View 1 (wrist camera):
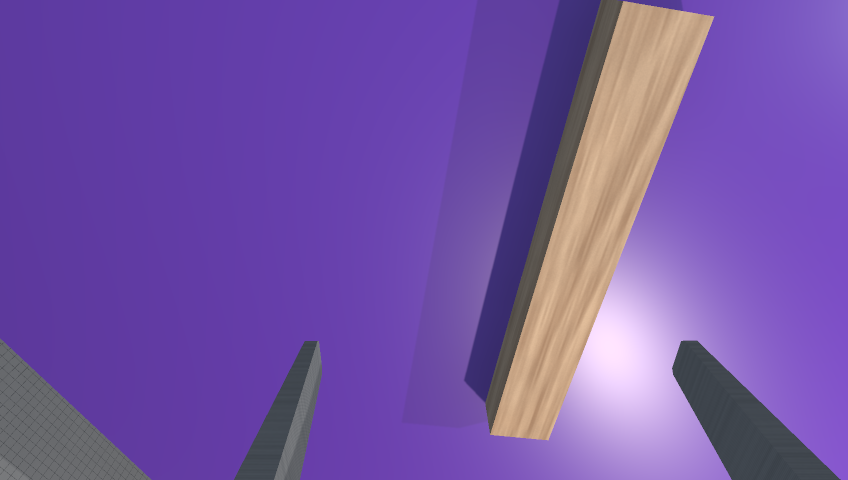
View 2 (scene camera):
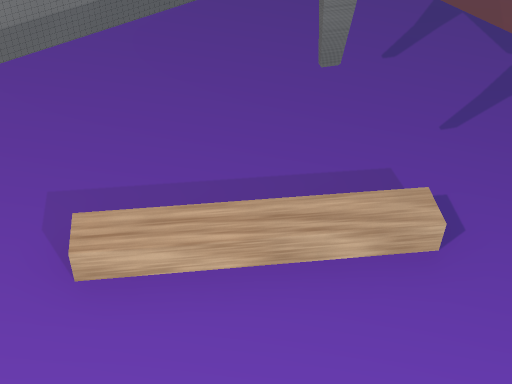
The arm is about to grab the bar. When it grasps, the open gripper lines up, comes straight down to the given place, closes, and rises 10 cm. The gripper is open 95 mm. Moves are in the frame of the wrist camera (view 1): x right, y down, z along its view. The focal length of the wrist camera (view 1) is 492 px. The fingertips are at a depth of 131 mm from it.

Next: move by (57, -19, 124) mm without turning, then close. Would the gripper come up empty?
No.

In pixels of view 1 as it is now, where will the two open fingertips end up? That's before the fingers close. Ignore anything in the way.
(481, 261) and (663, 262)

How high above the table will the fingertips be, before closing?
10 mm

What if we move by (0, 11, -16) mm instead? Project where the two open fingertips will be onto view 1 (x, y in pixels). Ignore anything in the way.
(305, 417) and (712, 416)

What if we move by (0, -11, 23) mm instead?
(336, 302) and (639, 302)

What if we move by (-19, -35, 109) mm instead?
(329, 230) and (524, 230)

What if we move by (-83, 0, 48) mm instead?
(118, 324) and (380, 324)
